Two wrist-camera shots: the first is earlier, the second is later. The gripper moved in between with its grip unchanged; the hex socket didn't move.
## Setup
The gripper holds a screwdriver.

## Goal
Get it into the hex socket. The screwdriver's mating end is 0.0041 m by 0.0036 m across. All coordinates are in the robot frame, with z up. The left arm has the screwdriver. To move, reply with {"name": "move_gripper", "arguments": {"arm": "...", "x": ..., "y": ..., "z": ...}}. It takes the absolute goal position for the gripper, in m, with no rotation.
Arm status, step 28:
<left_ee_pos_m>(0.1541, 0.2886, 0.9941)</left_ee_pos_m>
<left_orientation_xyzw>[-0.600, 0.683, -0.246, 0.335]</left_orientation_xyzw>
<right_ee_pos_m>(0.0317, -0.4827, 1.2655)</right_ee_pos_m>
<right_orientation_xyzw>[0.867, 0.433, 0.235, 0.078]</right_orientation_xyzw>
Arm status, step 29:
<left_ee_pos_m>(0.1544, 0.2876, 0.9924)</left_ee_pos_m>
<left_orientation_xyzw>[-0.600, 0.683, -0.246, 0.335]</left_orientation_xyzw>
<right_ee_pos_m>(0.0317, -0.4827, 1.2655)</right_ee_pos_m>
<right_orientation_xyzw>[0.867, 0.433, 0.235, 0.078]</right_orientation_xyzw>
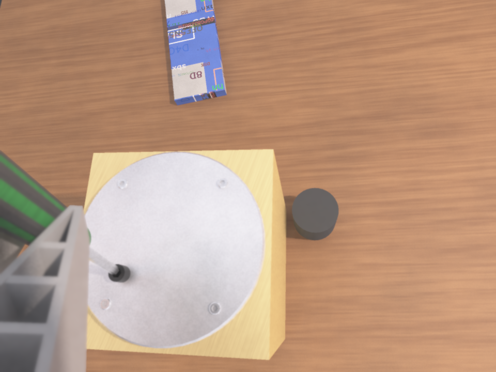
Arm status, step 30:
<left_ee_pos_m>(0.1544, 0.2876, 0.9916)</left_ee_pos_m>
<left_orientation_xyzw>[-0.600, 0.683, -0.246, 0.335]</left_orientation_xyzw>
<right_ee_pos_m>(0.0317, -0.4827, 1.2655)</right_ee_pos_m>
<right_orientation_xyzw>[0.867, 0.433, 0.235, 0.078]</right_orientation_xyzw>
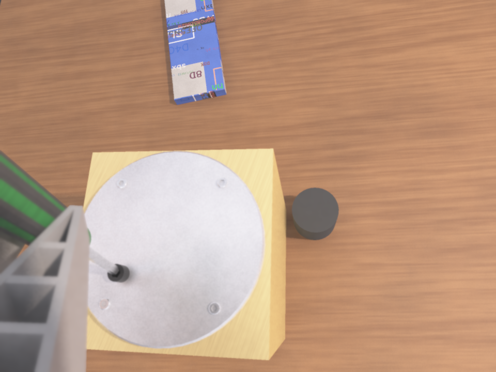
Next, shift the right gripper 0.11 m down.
{"name": "move_gripper", "arguments": {"arm": "right", "x": 0.0317, "y": -0.4827, "z": 1.1555}}
